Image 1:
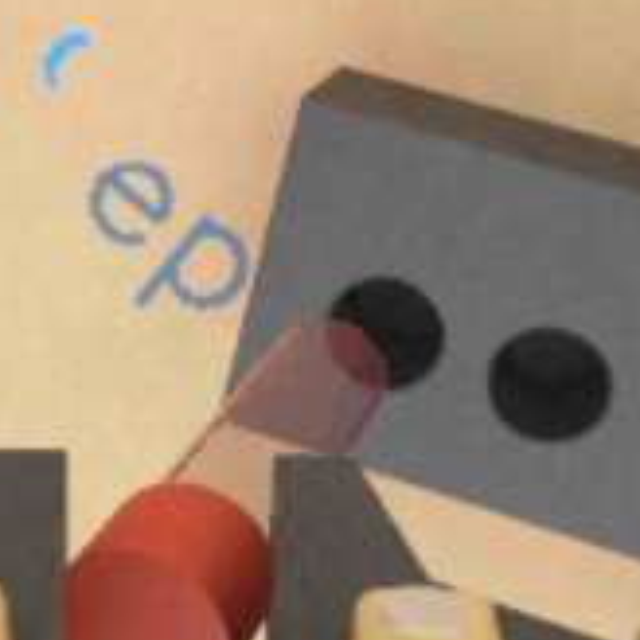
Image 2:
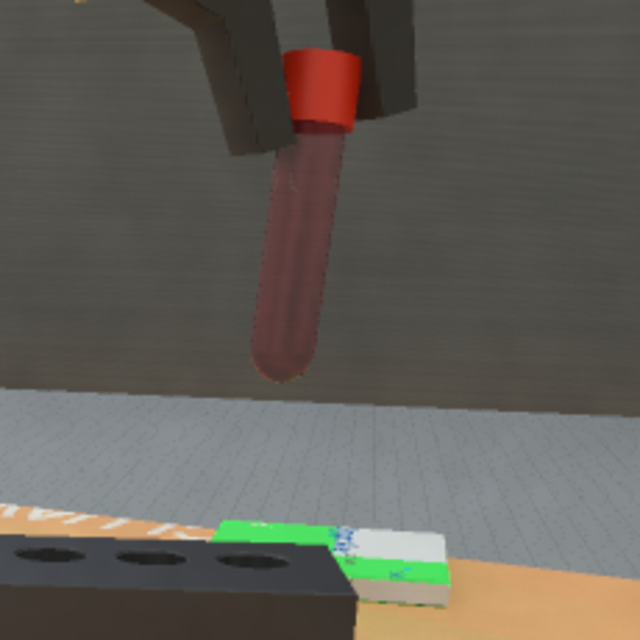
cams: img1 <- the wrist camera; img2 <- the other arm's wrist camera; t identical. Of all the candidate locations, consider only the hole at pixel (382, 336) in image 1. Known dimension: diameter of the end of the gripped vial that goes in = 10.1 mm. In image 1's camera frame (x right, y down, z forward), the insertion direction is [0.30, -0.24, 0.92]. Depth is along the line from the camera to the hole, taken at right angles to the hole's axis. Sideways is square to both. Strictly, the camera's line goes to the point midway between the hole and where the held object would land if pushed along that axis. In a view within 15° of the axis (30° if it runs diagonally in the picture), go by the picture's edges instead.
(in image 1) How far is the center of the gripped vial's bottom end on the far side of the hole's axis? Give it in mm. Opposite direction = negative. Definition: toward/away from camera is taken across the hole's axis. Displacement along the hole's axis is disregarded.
-6.7

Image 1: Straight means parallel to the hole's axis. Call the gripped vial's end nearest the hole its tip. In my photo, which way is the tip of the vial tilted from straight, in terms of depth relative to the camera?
Toward the camera

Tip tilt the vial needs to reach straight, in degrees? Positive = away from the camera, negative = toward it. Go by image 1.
+7°

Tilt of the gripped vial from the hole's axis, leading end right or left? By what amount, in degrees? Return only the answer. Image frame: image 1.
right, 3 degrees

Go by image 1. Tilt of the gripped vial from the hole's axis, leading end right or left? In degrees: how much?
right, 3 degrees

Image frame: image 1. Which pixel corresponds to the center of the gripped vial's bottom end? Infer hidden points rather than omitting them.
[340, 357]

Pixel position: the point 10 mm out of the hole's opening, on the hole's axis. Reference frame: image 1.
[367, 365]

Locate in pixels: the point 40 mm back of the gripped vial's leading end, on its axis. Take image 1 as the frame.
[175, 585]

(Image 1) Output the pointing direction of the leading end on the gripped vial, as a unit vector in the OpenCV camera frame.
[0.39, -0.32, 0.87]

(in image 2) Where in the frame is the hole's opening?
[253, 559]

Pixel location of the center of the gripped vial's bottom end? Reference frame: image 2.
[278, 381]

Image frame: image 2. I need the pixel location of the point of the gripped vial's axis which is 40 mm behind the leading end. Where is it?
[315, 107]

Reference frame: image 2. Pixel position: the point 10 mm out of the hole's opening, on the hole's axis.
[258, 501]

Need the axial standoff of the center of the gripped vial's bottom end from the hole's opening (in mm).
30.2 mm

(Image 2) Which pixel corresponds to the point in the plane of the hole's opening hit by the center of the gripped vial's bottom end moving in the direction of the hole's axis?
[263, 569]

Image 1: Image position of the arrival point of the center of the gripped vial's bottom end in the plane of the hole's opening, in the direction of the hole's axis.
[391, 269]

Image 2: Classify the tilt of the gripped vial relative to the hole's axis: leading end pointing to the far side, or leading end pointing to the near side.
near side
